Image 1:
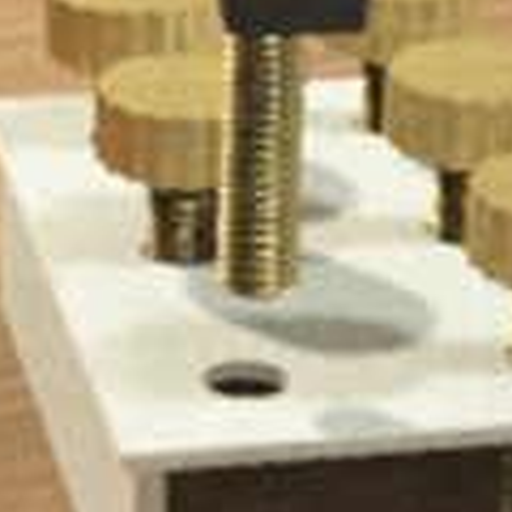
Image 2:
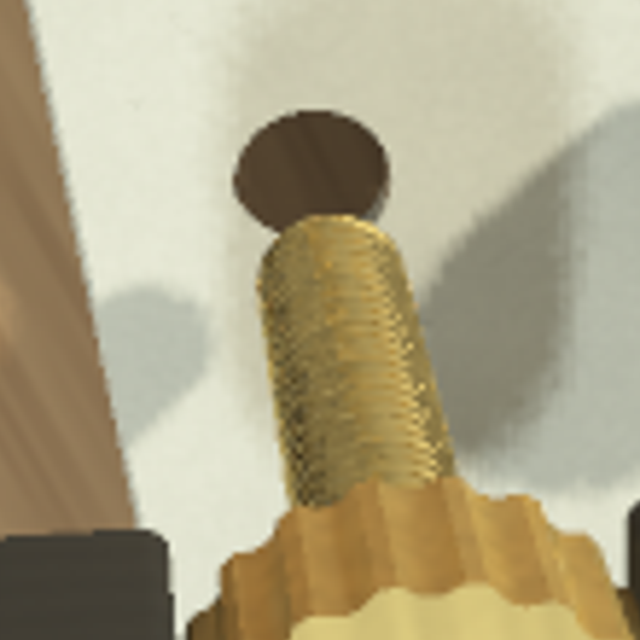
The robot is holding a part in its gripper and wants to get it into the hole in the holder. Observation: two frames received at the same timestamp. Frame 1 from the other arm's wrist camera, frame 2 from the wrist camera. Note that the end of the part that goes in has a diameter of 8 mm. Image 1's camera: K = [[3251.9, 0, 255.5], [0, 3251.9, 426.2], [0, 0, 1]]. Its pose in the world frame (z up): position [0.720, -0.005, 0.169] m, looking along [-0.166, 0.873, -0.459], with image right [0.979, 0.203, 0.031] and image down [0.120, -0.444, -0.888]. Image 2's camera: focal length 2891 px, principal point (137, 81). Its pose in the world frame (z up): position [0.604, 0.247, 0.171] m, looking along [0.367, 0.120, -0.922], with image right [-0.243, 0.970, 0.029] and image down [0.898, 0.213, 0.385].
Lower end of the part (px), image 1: (258, 284)
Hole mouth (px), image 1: (246, 379)
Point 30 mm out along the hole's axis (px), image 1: (255, 95)
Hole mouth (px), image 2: (312, 182)
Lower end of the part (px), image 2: (330, 279)
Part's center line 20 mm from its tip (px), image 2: (370, 475)
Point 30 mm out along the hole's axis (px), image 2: (368, 456)
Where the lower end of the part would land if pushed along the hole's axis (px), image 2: (313, 196)
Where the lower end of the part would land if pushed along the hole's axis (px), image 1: (254, 379)
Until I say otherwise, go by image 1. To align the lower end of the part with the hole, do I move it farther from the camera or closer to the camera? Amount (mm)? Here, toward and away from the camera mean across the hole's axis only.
0.1 mm closer
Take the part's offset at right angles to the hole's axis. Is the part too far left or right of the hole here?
right
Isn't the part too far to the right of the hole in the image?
Yes
